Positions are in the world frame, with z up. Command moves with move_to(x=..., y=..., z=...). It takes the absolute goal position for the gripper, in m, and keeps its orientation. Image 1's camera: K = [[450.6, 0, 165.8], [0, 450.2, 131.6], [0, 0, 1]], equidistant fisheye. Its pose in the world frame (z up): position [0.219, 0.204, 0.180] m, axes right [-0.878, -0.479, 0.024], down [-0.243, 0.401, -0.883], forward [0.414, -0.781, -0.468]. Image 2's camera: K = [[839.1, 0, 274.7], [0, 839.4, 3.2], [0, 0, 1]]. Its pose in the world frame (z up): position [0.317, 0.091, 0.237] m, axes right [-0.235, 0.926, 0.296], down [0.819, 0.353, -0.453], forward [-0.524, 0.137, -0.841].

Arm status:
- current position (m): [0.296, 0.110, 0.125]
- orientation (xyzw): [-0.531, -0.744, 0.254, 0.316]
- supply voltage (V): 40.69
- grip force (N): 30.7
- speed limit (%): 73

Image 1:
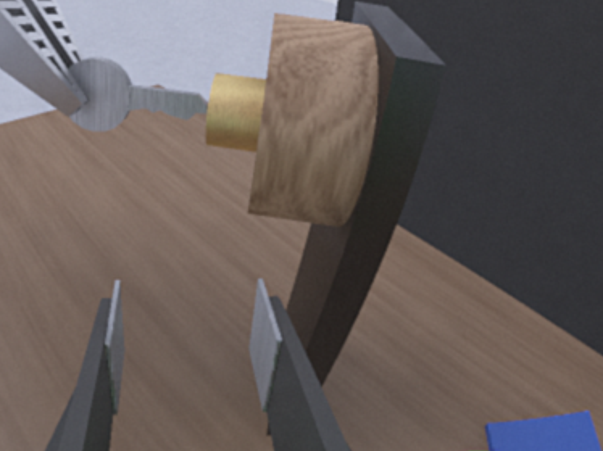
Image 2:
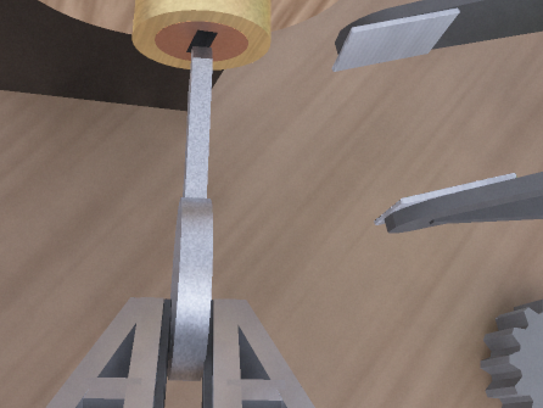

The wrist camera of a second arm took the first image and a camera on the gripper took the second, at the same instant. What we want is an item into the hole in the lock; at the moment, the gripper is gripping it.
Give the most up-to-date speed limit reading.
73%
